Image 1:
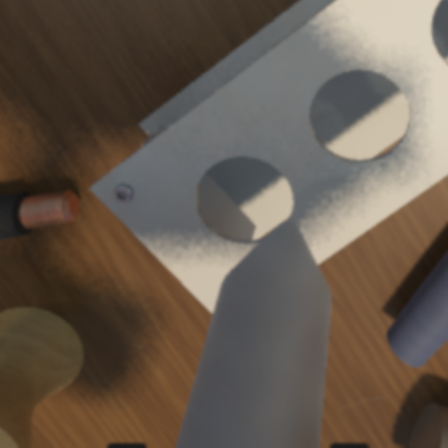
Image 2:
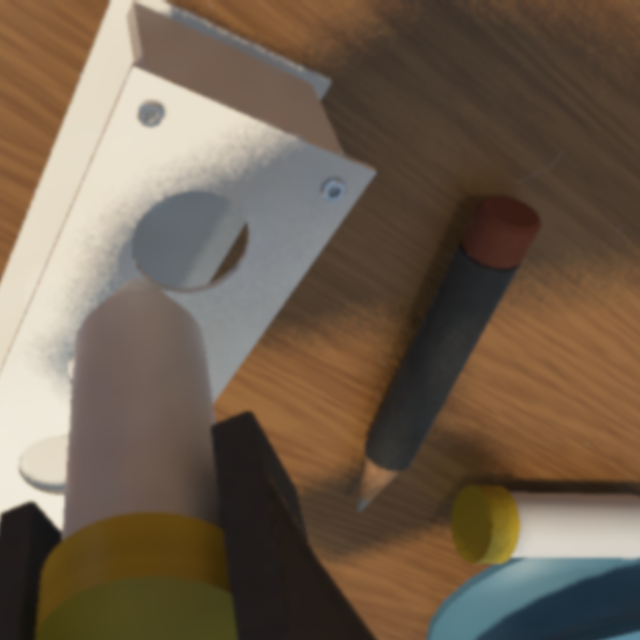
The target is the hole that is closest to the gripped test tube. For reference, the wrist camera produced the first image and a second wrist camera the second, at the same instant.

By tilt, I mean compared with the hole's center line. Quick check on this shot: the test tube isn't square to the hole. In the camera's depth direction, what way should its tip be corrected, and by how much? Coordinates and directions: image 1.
Away from the camera, 8°
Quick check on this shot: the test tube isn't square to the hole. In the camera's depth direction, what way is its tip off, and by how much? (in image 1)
Toward the camera, 8°
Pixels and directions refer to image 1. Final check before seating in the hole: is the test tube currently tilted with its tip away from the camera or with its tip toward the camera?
It is tilted with its tip 8° toward the camera.
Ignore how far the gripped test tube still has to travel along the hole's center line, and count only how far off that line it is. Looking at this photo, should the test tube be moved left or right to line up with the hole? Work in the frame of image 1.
It should be moved left.
